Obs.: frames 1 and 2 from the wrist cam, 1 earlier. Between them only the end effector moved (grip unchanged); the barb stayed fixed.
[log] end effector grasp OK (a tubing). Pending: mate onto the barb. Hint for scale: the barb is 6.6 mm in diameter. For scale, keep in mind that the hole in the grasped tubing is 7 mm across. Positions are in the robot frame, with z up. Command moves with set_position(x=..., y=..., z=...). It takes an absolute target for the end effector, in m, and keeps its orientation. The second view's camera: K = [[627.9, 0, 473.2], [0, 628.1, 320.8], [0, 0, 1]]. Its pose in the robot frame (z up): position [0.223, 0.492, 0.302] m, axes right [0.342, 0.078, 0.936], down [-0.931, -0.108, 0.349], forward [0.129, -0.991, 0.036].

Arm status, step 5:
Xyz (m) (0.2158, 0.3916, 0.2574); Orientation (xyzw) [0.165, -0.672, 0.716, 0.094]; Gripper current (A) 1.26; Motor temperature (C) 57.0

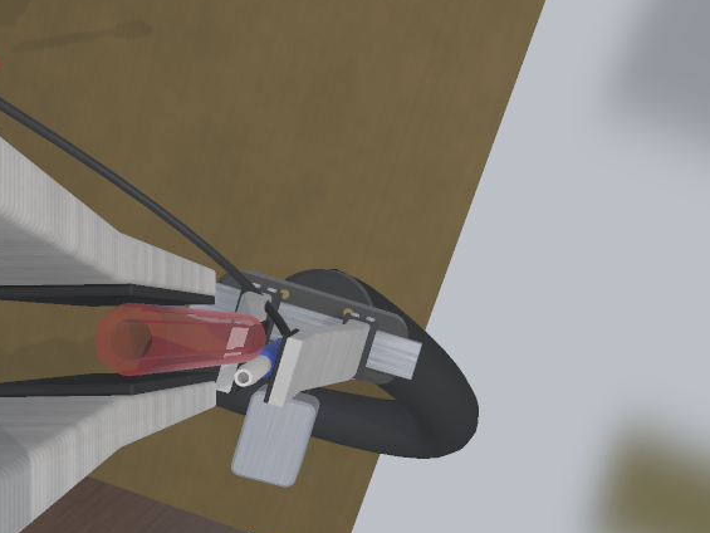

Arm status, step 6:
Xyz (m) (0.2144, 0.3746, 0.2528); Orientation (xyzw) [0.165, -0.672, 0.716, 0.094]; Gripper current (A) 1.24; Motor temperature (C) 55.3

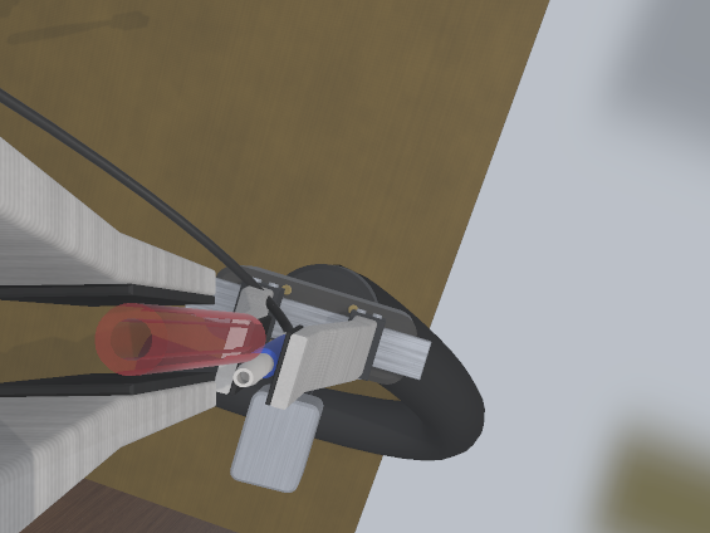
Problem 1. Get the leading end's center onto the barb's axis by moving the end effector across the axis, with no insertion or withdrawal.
set_position(x=0.2027, y=0.3726, z=0.2547)
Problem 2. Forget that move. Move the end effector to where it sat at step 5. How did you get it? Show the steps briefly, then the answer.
Now at (0.2144, 0.3746, 0.2528)
Move by (0.0014, 0.0170, 0.0046)
x: 0.2144 + 0.0014 = 0.2158
y: 0.3746 + 0.0170 = 0.3916
z: 0.2528 + 0.0046 = 0.2574
=> set_position(x=0.2158, y=0.3916, z=0.2574)
